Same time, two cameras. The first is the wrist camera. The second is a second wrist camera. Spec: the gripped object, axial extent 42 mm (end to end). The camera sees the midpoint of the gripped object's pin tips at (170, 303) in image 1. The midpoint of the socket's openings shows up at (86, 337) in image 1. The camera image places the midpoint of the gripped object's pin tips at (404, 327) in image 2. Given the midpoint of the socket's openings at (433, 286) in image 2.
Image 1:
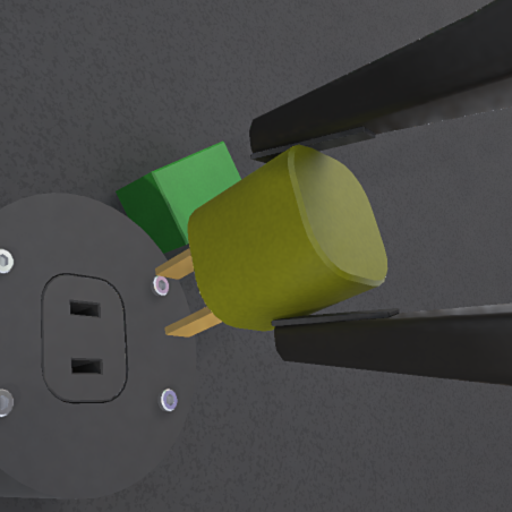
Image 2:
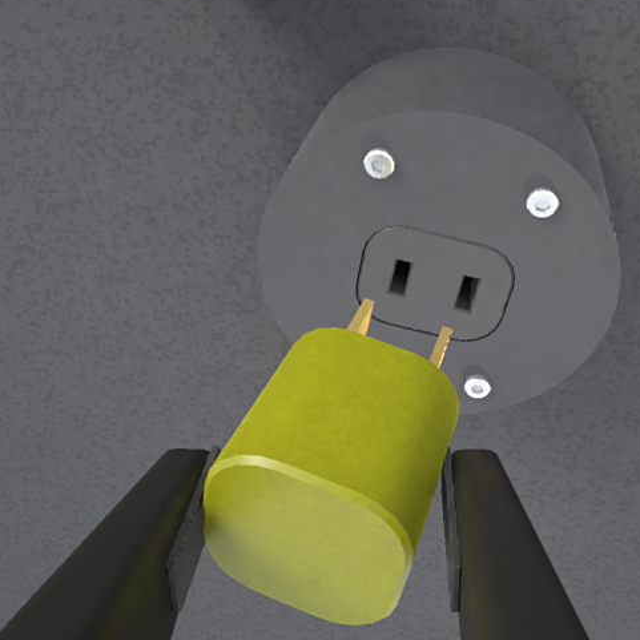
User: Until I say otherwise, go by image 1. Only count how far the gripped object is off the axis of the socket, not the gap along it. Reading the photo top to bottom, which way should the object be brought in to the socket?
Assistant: Toward the bottom
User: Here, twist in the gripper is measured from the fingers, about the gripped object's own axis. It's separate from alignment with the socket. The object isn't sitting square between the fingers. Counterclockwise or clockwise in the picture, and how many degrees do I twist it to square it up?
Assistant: Counterclockwise, 12.3°
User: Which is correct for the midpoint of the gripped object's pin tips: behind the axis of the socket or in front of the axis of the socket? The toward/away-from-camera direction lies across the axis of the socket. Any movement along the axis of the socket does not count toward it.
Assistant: behind
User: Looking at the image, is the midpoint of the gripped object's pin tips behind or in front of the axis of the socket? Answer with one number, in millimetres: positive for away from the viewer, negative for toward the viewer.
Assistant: 7
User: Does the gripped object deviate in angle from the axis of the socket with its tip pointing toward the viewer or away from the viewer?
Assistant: toward
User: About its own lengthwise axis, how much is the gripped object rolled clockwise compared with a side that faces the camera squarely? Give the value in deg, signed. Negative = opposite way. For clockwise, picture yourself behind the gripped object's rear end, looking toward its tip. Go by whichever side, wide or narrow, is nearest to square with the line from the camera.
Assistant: 26.0
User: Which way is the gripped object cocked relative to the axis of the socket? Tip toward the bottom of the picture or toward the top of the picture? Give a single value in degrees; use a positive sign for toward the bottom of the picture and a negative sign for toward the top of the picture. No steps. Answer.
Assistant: 8.1
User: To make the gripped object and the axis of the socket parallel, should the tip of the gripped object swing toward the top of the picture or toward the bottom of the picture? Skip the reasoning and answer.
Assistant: up
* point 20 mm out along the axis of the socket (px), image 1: (145, 320)
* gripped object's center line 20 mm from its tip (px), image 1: (243, 265)
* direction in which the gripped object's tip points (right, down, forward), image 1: [-0.66, 0.39, 0.64]
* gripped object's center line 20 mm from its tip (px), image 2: (363, 414)
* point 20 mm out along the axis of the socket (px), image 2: (421, 357)
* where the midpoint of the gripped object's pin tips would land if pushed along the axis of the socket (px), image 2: (420, 255)
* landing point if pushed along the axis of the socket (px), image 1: (107, 322)
